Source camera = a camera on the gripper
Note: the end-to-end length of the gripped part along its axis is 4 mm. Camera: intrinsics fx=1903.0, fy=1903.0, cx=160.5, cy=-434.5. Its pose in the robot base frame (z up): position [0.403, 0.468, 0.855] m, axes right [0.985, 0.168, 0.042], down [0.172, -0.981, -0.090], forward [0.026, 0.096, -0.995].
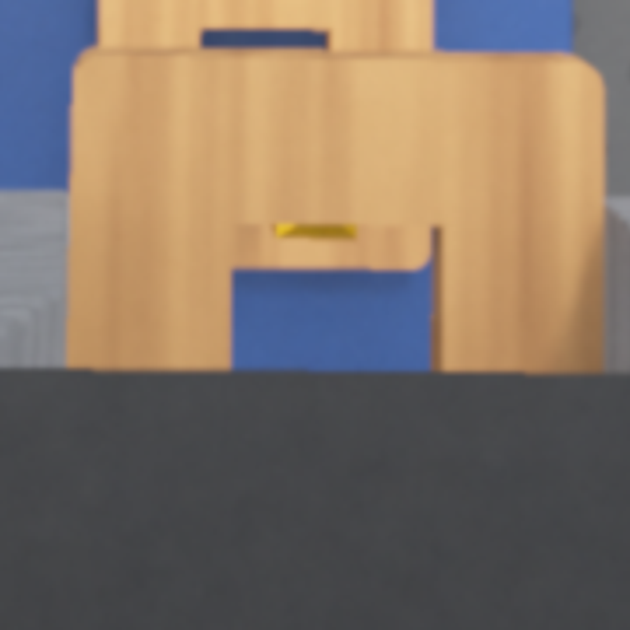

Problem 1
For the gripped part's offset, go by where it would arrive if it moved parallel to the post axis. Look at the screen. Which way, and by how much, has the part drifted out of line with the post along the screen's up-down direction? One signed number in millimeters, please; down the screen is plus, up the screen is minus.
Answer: +1 mm

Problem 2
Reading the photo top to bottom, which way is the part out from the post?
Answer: Toward the bottom

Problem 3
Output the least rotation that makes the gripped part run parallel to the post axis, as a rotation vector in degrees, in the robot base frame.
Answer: [0, 0, 0]

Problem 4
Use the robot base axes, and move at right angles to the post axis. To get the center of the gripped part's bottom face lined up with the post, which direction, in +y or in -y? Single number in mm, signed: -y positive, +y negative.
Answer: -2

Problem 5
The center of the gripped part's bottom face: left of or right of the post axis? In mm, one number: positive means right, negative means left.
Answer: -3

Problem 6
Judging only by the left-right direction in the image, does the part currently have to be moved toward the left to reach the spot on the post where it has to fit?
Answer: No

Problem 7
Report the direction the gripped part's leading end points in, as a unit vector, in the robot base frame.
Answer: [0.00, 0.00, -1.00]

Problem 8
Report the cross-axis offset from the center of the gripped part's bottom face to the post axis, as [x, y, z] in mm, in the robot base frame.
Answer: [2.5, 1.8, 0.0]
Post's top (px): (319, 201)
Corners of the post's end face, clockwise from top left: (297, 177), (342, 178), (341, 224), (296, 224)
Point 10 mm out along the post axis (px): (335, 232)

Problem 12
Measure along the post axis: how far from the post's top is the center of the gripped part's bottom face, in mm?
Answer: Unclear when looking along the axis: about 21 to 39 mm. A look from the side would help.
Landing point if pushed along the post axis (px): (287, 218)
